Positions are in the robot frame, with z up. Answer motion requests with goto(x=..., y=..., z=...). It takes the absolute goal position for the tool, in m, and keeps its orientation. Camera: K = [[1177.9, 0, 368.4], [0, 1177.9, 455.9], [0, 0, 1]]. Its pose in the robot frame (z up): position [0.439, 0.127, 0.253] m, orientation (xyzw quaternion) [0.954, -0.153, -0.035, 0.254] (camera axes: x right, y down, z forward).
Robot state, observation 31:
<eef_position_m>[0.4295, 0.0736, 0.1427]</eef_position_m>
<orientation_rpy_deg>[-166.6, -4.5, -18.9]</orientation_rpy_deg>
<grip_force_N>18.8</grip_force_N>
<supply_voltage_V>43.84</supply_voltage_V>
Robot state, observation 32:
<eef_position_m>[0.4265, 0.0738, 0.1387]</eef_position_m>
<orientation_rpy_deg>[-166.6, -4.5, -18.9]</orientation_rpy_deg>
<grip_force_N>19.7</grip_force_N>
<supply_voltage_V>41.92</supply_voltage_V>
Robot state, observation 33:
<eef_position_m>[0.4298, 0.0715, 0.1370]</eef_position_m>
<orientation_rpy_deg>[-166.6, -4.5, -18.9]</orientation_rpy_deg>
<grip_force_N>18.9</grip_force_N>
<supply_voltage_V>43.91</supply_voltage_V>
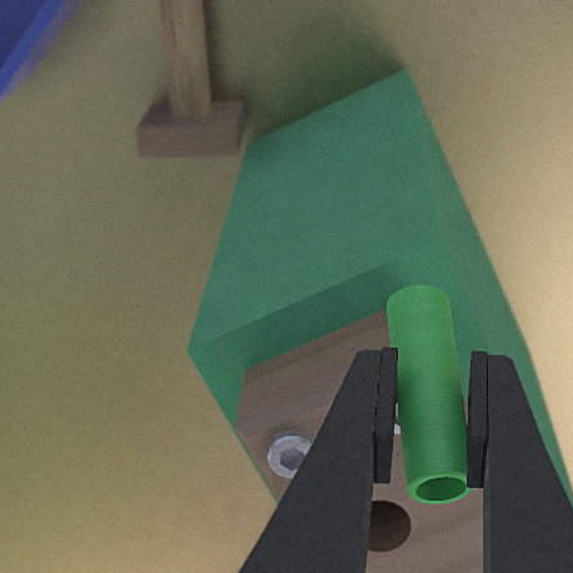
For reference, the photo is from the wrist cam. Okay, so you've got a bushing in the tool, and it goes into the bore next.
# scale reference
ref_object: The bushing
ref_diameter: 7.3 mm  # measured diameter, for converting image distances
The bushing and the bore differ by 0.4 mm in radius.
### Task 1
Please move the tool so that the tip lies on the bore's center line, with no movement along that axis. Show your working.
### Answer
Now at [0.4298, 0.0715, 0.1370]
Move by [-0.0138, -0.0290, 0.0000]
x: 0.4298 - 0.0138 = 0.4160
y: 0.0715 - 0.0290 = 0.0425
z: 0.1370 + 0.0000 = 0.1370
Answer: goto(x=0.4160, y=0.0425, z=0.1370)

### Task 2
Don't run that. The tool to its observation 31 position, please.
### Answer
goto(x=0.4295, y=0.0736, z=0.1427)

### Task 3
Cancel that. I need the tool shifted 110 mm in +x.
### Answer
goto(x=0.5398, y=0.0715, z=0.1370)
